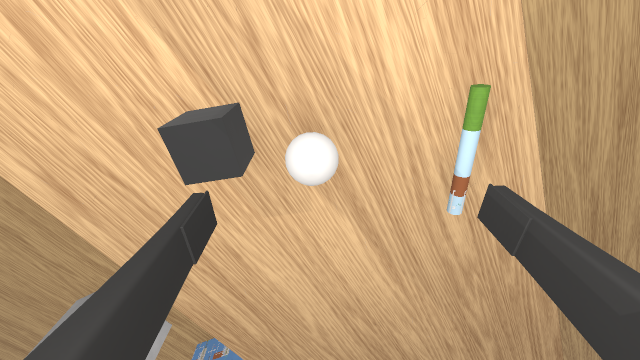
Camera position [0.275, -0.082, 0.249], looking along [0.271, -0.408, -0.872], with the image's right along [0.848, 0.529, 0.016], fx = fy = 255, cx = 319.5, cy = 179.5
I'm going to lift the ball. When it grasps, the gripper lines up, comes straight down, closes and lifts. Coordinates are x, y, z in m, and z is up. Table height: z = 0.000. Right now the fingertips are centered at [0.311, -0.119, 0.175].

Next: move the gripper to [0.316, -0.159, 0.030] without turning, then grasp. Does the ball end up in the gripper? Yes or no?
Yes

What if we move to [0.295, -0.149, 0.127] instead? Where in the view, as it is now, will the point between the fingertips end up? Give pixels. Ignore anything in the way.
[283, 179]

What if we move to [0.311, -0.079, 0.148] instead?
[401, 86]

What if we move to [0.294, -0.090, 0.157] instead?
[351, 93]
